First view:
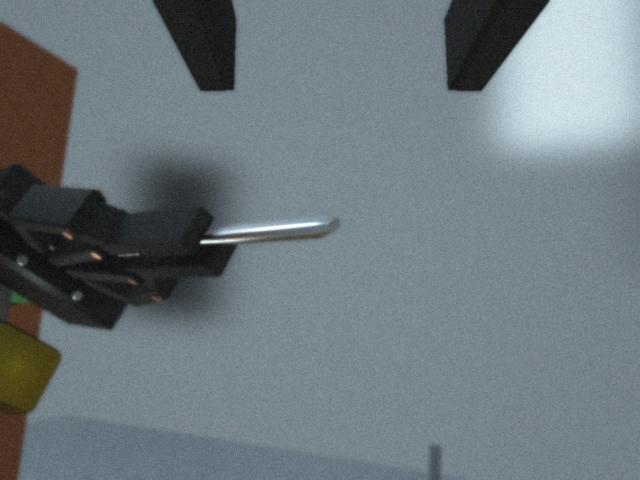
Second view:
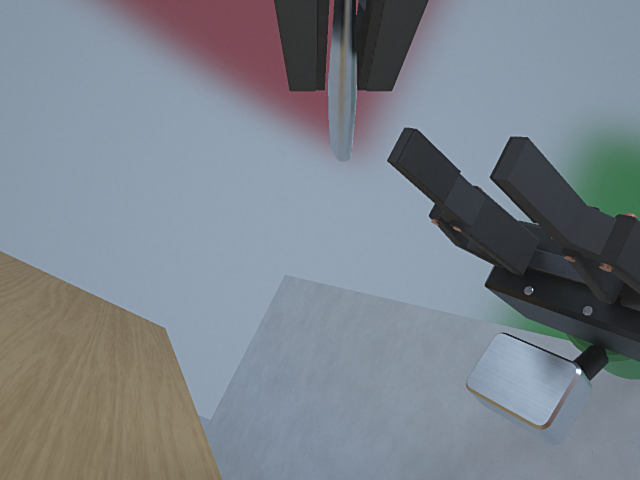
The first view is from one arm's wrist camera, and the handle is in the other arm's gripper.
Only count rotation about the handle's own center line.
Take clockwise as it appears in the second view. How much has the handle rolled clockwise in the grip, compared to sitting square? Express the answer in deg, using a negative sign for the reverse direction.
-26.0
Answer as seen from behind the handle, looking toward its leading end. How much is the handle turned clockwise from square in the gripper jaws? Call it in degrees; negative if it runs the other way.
-26.0
